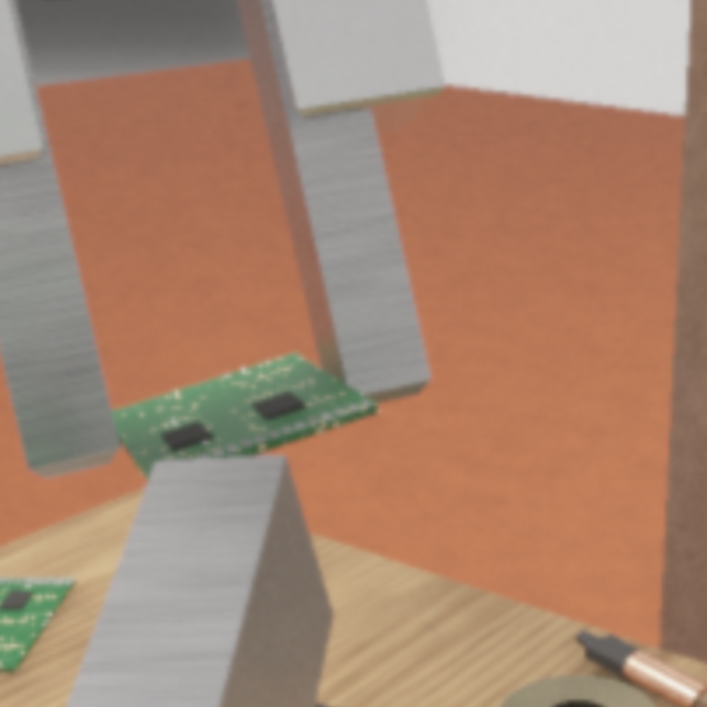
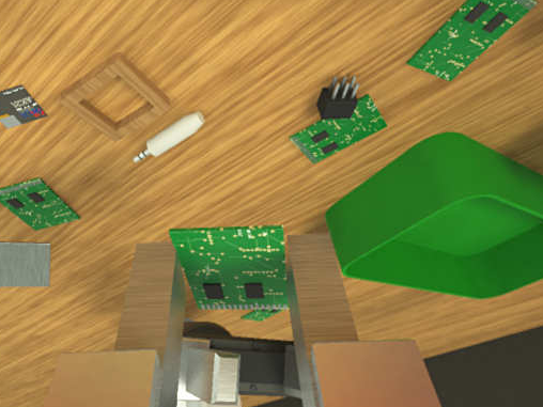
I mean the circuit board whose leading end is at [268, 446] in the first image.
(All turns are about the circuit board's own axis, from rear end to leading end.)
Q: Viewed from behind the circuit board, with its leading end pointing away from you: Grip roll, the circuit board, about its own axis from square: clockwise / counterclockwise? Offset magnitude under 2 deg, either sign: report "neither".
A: Clockwise
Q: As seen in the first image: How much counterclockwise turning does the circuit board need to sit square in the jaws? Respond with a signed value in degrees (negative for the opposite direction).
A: -5
